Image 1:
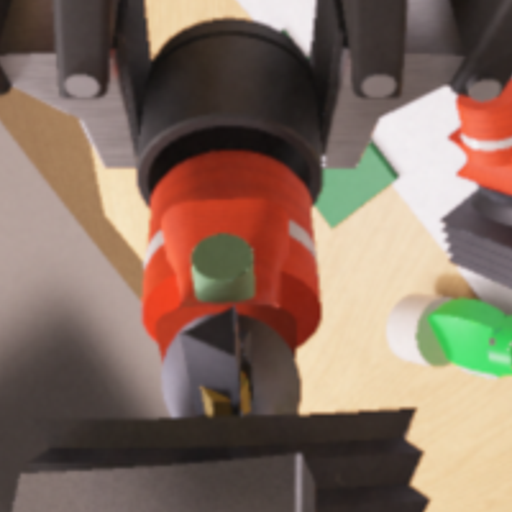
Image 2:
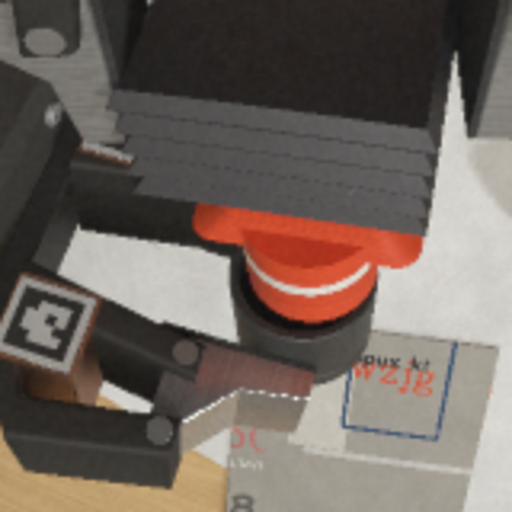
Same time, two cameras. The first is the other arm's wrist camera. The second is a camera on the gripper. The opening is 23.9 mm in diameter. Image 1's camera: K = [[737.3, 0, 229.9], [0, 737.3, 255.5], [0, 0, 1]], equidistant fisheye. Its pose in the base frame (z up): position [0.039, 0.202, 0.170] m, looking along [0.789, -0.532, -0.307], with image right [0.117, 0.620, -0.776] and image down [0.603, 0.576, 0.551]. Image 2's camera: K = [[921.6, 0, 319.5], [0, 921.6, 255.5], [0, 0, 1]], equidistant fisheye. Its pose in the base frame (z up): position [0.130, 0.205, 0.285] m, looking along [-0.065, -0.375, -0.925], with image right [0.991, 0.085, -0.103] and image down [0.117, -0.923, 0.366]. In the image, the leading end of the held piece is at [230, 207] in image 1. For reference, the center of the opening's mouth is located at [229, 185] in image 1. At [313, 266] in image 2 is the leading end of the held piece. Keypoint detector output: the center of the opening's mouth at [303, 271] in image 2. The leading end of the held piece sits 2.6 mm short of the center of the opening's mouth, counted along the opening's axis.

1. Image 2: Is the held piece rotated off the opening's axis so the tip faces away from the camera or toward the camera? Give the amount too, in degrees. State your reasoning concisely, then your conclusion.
Tip at [313, 266]
50 mm back along its center line: [300, 80]
If it were straight, that would be at [316, 87]
The difference has a component of 7.8 px away from the camera
At about 5.75 px/mm, that's 7.8 / 5.75 = 1.4 mm
Its back end leans asin(1.4 / 50) = 2° that way, so its tip points toward the camera
So: toward, 2°
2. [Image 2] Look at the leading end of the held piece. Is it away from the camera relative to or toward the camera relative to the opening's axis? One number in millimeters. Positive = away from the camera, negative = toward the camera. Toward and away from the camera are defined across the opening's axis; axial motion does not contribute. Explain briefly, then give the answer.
Image 2: tip at [313, 266], opening at [303, 271]
Image 1: tip at [230, 207], opening at [229, 185]
Let g be the gap along the axis, d the offset away from image 2's camera, and s the offset to the right in image 2
s ≈ 1.8 mm
In image 2 it looks 1.0 mm out along the axis: 0.47 g + 0.88 d - 0.01 s = 1.0
In image 1 it looks 3.2 mm out along the axis: 0.74 g - 0.17 d + 0.65 s = 3.2
Solving: g = 2.7 mm, d = -0.3 mm
So: -0.3
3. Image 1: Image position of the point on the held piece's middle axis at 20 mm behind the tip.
[232, 322]
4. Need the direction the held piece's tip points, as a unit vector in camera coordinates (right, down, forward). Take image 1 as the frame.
[-0.01, -0.77, 0.63]
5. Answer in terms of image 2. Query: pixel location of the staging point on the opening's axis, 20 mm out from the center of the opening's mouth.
[303, 214]
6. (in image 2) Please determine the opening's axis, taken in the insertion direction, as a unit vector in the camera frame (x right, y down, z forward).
[-0.01, 0.48, 0.88]
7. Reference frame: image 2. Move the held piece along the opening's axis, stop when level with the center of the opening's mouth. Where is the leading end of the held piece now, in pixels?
[313, 273]
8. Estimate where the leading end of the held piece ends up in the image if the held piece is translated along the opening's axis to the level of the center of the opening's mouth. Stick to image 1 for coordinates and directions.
[231, 193]
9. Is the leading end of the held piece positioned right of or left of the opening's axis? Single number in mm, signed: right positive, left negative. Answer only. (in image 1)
+0.2
